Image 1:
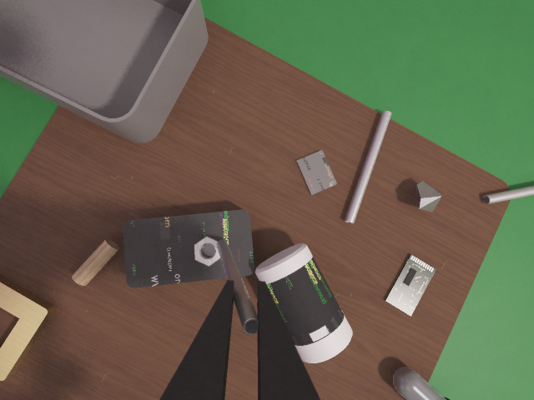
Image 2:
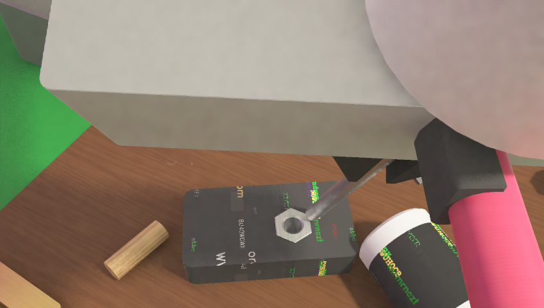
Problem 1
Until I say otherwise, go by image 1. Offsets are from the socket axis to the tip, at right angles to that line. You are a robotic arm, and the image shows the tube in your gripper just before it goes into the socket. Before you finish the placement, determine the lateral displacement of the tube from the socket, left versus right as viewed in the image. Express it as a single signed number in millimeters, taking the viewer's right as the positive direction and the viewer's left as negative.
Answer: +10.9 mm
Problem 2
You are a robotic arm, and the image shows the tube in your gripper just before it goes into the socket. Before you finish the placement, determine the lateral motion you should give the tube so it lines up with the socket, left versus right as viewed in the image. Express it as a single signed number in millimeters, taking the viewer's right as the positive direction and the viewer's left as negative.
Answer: -10.9 mm
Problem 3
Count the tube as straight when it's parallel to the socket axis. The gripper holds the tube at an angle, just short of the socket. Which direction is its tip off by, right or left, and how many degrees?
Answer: Left, 12 degrees
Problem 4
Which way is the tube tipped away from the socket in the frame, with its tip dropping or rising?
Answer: rising
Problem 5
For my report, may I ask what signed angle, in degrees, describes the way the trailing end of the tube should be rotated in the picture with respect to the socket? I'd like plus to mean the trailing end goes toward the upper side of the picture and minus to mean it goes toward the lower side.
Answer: +17°
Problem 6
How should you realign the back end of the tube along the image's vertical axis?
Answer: Tilt it up
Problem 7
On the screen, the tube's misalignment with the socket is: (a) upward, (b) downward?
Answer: (a) upward
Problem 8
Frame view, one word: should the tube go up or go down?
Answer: down
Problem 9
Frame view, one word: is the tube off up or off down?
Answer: up
